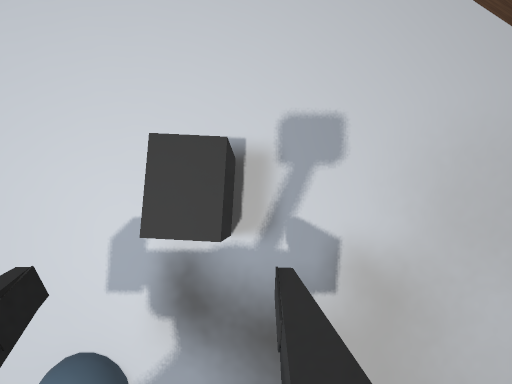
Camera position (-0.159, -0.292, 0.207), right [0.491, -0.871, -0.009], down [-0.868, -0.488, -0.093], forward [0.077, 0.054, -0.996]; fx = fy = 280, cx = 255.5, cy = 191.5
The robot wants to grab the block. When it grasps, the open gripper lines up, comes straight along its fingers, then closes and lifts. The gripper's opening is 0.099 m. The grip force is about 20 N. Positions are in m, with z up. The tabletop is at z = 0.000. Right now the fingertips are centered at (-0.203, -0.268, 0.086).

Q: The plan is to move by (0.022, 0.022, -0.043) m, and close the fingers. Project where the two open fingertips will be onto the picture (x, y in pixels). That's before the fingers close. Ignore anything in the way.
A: (87, 211) and (255, 211)

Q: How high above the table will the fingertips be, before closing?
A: 0.043 m

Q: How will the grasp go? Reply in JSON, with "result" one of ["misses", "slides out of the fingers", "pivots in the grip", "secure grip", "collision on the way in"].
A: {"result": "secure grip"}
